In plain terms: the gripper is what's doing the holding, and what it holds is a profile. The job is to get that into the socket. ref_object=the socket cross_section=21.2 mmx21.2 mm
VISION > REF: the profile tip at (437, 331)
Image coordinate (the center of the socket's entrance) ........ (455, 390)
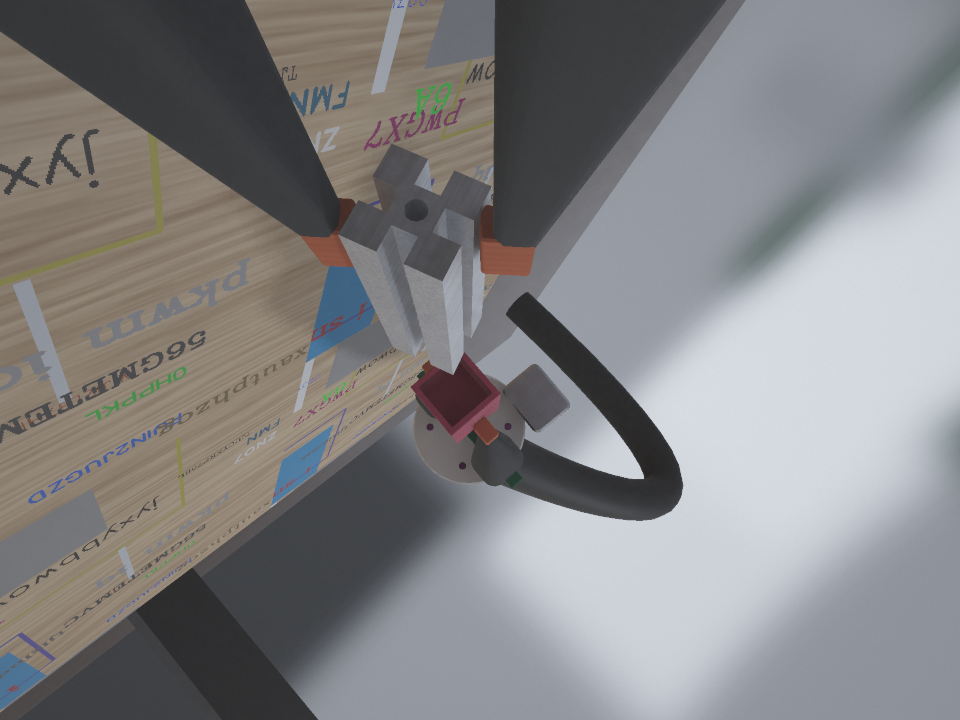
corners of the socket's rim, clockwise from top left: (418, 387), (458, 353), (492, 392), (452, 427)
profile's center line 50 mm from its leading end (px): (425, 264)
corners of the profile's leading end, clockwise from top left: (422, 290), (481, 317), (453, 374), (392, 347)
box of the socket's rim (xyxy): [418, 353, 492, 427]
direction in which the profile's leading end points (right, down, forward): [-0.02, 0.25, 0.97]
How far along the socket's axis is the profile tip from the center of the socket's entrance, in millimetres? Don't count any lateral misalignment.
Can't tell exactly when looking along the axis: about 47 to 70 mm. A side view would help.
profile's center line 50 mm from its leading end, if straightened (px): (417, 271)
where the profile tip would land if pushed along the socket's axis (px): (449, 369)
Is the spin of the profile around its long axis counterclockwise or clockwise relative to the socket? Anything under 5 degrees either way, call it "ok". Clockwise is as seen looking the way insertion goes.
counterclockwise
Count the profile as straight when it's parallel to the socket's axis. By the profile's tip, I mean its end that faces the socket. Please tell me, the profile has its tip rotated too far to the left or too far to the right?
Too far to the left.
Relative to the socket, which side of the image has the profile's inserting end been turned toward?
Left
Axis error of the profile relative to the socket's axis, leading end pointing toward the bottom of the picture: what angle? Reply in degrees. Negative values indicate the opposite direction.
2
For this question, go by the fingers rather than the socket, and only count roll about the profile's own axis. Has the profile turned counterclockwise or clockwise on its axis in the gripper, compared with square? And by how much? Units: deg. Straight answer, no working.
clockwise, 22 degrees
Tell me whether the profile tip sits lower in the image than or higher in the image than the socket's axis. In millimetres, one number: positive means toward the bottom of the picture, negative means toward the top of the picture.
-8.5
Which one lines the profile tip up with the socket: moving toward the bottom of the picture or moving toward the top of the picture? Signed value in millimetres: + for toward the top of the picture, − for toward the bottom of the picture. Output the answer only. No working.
-8.5
